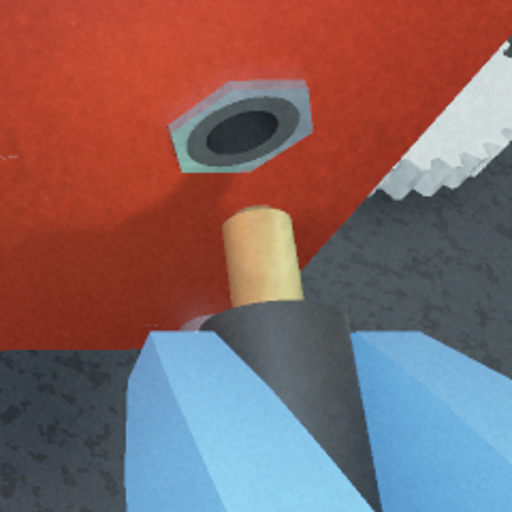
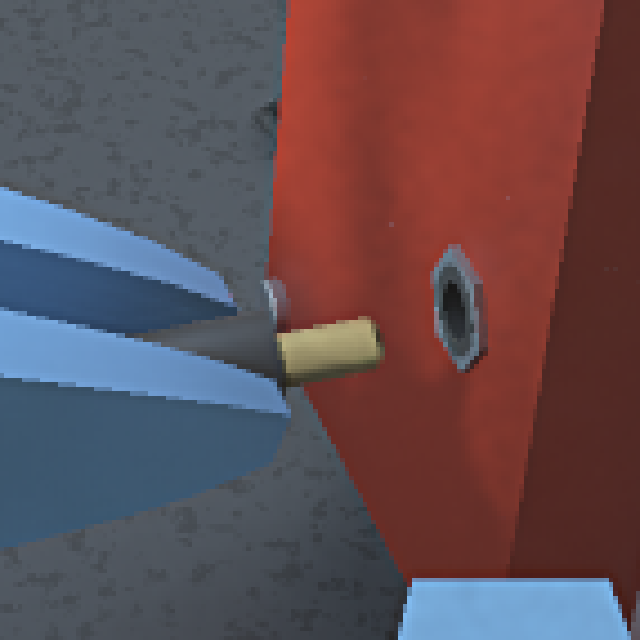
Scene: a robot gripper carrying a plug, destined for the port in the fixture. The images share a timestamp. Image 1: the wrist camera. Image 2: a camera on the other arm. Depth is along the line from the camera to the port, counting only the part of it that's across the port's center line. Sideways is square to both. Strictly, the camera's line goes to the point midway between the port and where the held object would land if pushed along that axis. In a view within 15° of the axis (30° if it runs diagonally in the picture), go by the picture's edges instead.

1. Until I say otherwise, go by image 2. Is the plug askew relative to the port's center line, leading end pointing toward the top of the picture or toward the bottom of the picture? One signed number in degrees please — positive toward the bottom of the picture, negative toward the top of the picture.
-2
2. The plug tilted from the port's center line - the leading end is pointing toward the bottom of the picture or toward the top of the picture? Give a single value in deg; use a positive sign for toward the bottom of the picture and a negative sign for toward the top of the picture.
-2
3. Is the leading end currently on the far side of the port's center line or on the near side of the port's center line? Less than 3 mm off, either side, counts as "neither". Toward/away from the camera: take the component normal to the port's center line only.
neither
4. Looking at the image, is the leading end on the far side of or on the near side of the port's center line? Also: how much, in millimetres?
2 mm to the far side
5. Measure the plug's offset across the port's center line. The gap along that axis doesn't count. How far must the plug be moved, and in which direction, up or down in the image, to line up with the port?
2 mm up
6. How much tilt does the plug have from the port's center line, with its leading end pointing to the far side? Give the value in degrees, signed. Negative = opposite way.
-9
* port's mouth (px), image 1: [241, 133]
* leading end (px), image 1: [254, 216]
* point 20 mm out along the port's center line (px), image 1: [311, 316]
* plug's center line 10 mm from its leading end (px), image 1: [269, 316]
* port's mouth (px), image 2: [455, 310]
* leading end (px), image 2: [380, 341]
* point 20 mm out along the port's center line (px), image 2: [267, 341]
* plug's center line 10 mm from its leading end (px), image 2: [283, 361]
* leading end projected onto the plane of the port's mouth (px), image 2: [452, 329]
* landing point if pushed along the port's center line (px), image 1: [230, 150]
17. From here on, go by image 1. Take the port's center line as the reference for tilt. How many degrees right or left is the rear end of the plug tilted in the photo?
9° left.
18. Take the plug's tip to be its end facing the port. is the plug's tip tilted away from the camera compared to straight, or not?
no
